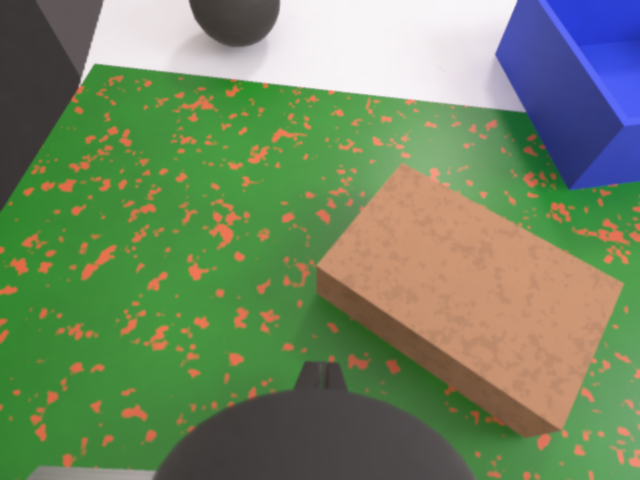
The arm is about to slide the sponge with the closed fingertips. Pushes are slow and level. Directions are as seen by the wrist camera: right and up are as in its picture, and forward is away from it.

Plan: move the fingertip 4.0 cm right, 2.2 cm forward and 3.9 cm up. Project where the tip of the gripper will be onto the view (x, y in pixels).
[412, 265]

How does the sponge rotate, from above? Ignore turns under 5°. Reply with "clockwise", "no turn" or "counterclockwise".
clockwise
